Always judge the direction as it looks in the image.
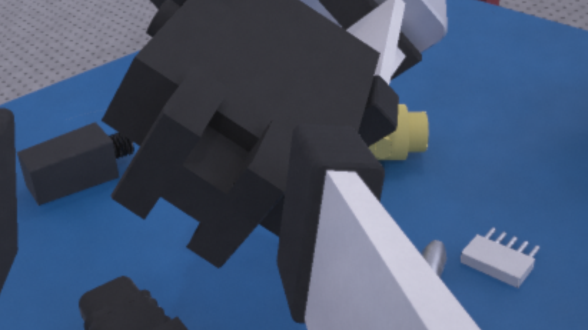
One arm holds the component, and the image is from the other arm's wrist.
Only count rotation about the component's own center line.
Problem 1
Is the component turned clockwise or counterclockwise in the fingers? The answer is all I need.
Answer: Counterclockwise
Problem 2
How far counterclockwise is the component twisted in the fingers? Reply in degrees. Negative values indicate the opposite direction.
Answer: 16.5
